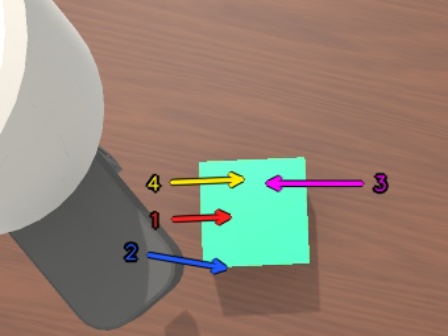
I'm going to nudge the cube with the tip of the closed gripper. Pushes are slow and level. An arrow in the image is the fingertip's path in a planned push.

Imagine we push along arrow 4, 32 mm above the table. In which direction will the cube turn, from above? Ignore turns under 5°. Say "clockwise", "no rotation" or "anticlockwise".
clockwise
